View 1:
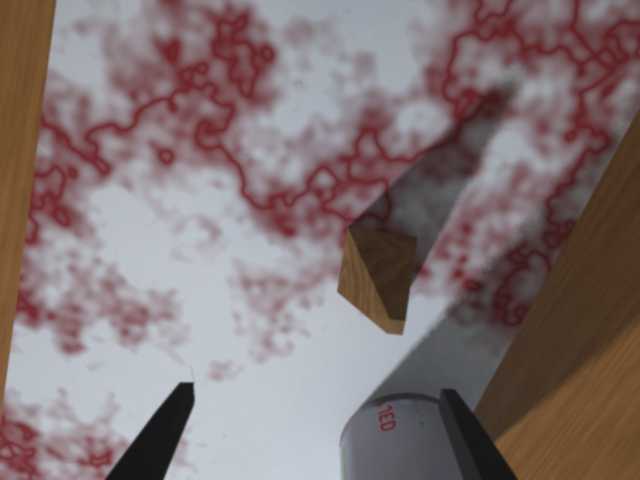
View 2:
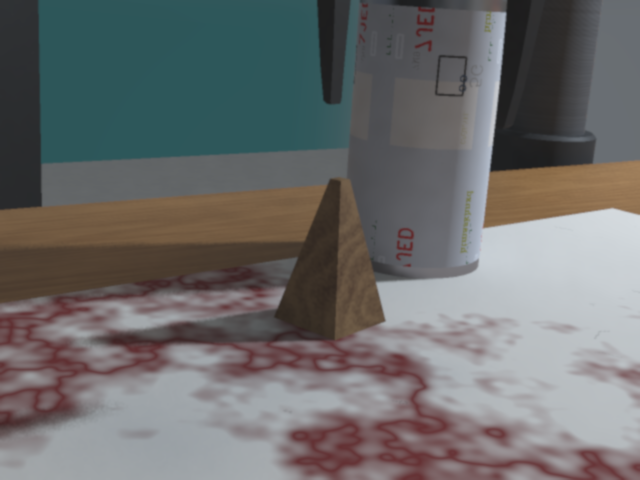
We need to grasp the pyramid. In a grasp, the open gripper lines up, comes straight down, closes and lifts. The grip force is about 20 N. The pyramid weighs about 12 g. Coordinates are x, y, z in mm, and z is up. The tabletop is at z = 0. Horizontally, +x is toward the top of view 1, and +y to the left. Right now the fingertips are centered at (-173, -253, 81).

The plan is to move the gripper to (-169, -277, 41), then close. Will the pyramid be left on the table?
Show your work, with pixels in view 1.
Open fingertips: (296, 306) and (482, 311)
Their height above the table: 41 mm
Way in: clear.
The fingers overlap it by 14 mm from their tips.
Width at the pads: 11 mm
Once gripped, the pads press on it about 15° from head-on.
Weight: about 12 g
Center of mass: (381, 279), 1 mm horizontally from the middle of where it's gripped
The pads can hold that.
Answer: No.

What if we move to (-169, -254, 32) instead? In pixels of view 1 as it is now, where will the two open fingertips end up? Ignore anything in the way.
(235, 295) and (411, 299)

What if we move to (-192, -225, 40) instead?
(156, 362) and (332, 367)

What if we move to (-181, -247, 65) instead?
(191, 378) and (404, 383)

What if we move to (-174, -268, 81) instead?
(252, 392) and (497, 399)
